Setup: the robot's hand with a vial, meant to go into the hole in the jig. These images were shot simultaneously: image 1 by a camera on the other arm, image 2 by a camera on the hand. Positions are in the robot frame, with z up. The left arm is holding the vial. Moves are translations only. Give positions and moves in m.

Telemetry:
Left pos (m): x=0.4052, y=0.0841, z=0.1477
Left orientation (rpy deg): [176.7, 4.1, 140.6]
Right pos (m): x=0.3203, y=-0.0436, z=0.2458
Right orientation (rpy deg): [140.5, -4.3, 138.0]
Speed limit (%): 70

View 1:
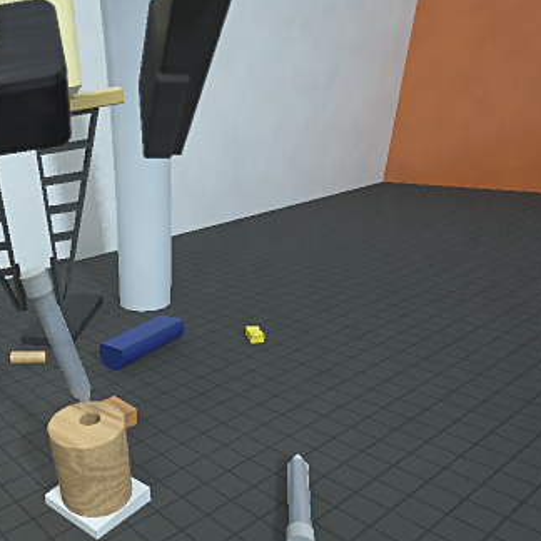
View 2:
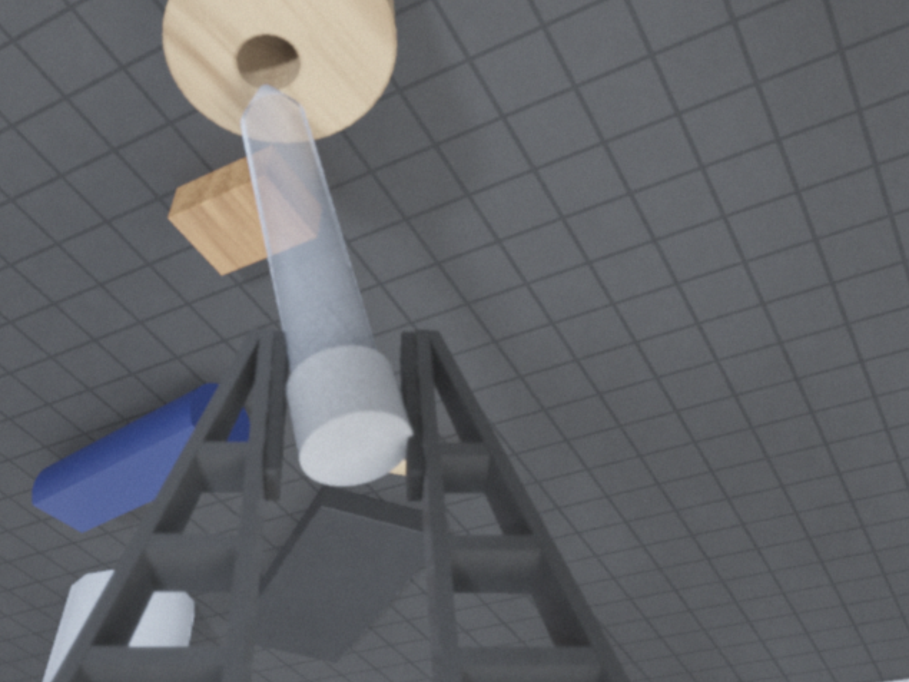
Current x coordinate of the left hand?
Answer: 0.4052 m
